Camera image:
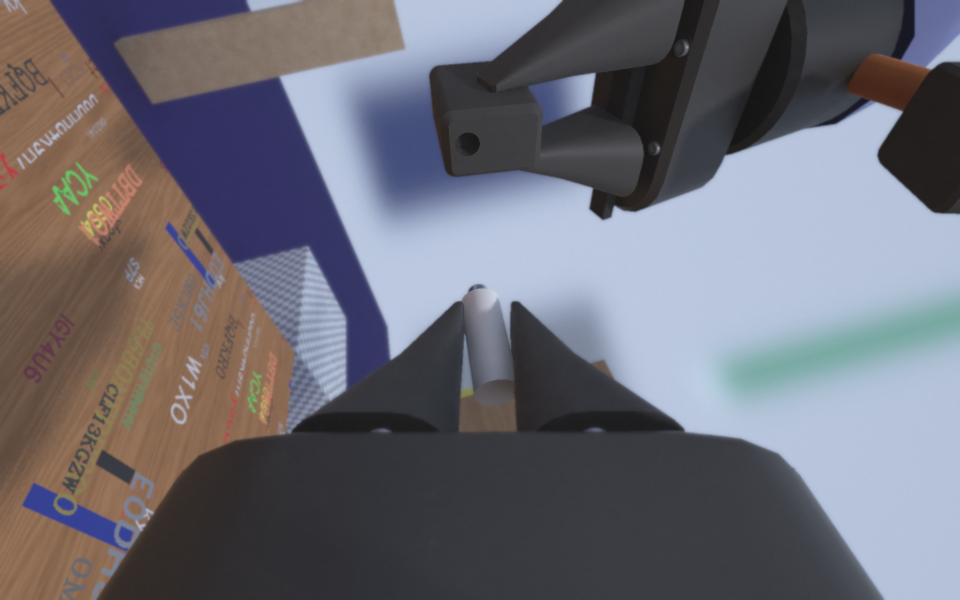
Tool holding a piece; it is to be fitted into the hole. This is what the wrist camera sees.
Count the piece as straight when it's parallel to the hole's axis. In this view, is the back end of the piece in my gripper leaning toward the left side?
Yes
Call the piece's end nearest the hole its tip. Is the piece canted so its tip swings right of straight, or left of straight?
Right
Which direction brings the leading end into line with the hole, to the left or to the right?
Right
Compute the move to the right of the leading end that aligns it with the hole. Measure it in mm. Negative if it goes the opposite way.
8.5
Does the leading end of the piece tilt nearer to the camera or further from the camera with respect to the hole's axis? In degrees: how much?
Further, 1°
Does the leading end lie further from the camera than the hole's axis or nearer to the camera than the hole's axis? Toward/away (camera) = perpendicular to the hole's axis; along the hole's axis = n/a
Further
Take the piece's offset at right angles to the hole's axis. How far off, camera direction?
32.8 mm too far from the camera.
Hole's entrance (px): (467, 144)
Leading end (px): (477, 290)
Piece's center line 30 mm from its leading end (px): (492, 368)
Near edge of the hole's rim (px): (464, 133)
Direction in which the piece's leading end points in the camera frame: [-0.14, -0.71, 0.69]
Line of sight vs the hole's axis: 28°
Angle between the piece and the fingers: 15°
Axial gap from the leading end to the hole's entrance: 28.5 mm
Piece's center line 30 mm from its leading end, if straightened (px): (496, 368)
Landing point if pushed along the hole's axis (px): (464, 235)
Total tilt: 2°
